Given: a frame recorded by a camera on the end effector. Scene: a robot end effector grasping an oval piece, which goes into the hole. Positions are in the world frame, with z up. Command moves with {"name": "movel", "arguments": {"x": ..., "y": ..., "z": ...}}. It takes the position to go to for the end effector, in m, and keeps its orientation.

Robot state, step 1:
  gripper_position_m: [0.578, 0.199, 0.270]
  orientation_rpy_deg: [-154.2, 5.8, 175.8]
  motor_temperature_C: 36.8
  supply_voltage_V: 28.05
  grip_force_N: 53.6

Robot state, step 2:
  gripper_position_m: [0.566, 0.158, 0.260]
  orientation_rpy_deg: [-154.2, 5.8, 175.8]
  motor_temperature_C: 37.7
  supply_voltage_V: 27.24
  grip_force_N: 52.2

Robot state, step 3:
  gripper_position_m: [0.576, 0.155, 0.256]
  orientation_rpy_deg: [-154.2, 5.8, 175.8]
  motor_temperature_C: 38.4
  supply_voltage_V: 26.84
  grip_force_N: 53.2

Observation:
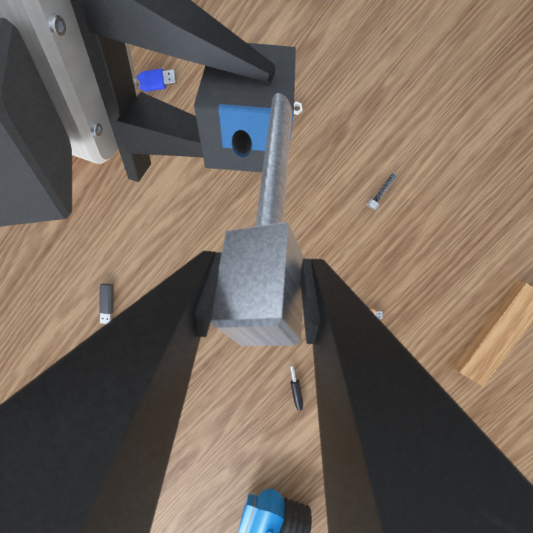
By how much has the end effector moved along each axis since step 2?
[0.010, -0.003, -0.004]
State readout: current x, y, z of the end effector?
[0.576, 0.155, 0.256]
